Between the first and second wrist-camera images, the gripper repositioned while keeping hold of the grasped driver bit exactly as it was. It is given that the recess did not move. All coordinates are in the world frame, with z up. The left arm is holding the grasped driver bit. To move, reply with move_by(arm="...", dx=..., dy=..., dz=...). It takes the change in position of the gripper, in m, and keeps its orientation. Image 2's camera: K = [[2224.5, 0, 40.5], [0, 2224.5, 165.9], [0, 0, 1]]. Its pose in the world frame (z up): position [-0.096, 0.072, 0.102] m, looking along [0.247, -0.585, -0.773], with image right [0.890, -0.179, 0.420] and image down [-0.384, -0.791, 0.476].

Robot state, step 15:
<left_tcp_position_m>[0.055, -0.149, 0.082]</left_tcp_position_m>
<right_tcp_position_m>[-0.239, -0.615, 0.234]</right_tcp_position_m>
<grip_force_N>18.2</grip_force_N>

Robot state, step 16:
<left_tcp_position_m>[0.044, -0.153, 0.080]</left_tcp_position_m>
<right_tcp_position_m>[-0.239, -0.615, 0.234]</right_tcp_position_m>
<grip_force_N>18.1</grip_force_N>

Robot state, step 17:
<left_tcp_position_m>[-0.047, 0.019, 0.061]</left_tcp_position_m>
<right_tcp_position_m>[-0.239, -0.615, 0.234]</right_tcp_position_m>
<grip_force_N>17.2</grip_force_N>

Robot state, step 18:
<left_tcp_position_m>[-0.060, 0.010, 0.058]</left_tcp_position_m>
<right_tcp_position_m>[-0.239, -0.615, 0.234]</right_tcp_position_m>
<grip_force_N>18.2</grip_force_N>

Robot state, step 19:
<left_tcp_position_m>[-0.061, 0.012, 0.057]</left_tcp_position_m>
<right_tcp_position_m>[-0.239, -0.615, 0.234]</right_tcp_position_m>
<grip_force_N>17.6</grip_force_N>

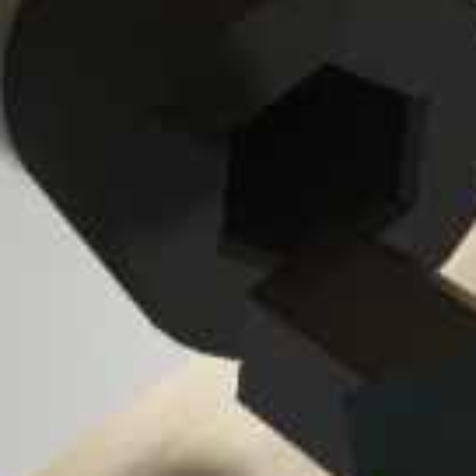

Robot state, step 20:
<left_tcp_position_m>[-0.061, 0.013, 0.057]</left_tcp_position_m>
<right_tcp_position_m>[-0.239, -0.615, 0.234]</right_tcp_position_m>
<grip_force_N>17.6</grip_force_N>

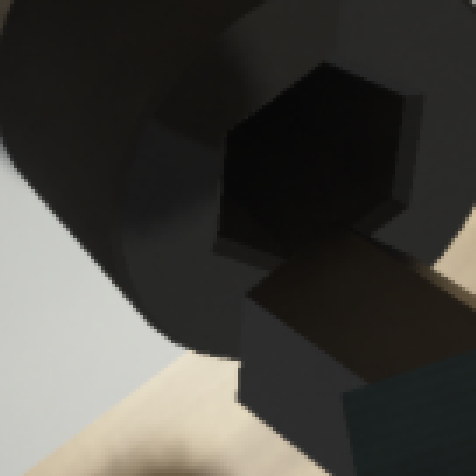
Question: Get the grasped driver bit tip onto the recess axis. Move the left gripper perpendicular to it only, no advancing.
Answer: move_by(arm="left", dx=0.004, dy=0.002, dz=0.000)
